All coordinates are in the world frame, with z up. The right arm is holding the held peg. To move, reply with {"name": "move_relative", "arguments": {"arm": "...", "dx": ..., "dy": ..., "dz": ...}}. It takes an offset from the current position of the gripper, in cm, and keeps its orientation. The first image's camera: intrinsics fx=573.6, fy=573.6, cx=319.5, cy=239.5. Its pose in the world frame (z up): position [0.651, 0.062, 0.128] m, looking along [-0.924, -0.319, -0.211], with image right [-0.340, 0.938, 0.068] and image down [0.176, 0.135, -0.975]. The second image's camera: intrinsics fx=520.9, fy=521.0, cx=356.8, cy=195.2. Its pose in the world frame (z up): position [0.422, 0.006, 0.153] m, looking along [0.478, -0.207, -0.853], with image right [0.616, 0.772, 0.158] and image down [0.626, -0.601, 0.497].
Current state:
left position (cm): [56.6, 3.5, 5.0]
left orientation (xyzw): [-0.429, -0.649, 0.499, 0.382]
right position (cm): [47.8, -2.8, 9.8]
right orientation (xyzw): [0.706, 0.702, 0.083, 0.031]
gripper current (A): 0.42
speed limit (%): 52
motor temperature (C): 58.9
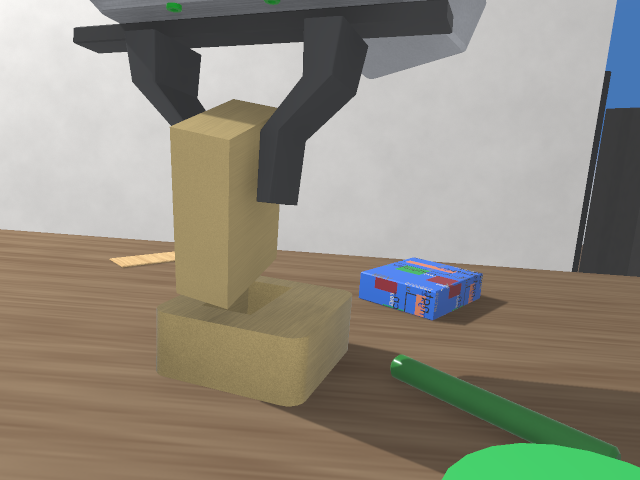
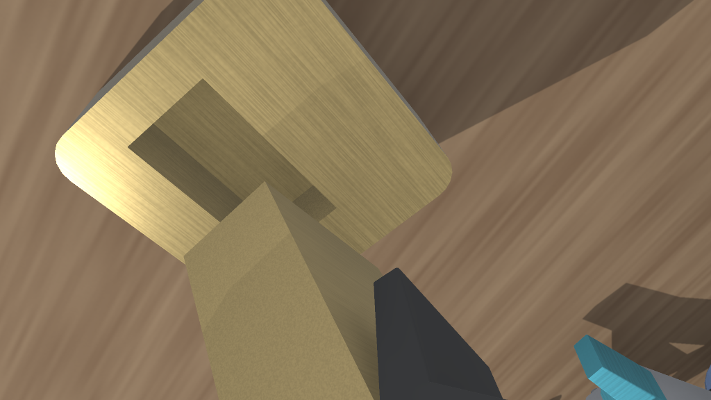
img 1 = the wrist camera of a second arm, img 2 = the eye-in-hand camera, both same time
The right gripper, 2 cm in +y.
{"name": "move_relative", "arguments": {"arm": "right", "dx": 0.0, "dy": 2.0, "dz": 0.0}}
